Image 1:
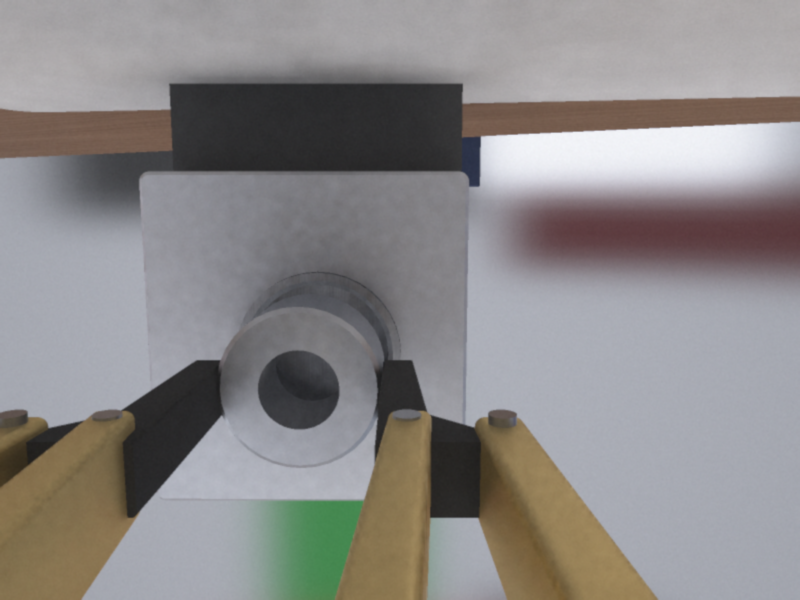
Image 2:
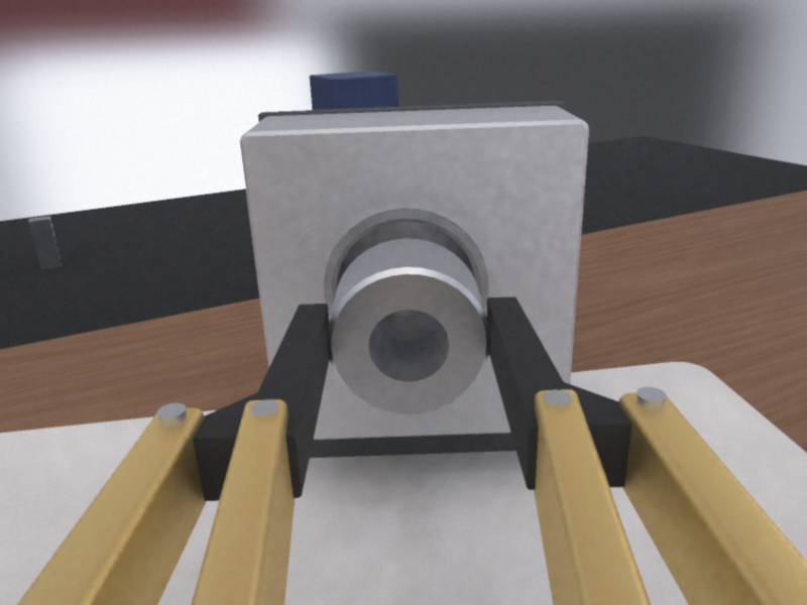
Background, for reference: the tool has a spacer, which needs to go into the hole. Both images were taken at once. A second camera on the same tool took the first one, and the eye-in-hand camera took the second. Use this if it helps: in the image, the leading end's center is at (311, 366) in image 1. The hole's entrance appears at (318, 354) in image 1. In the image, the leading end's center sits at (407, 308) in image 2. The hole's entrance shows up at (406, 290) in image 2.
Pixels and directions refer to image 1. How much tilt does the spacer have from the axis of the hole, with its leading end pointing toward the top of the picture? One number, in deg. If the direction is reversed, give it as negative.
0
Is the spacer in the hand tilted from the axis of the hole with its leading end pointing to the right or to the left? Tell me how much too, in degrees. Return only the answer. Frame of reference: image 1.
0°
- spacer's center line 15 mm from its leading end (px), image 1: (303, 382)
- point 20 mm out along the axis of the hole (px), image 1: (308, 373)
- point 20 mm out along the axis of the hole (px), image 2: (407, 321)
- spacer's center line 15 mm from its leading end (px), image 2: (408, 333)
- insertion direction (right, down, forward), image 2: [-0.01, -0.39, 0.92]
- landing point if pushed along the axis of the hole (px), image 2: (406, 290)
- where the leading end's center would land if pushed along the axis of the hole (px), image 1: (317, 355)
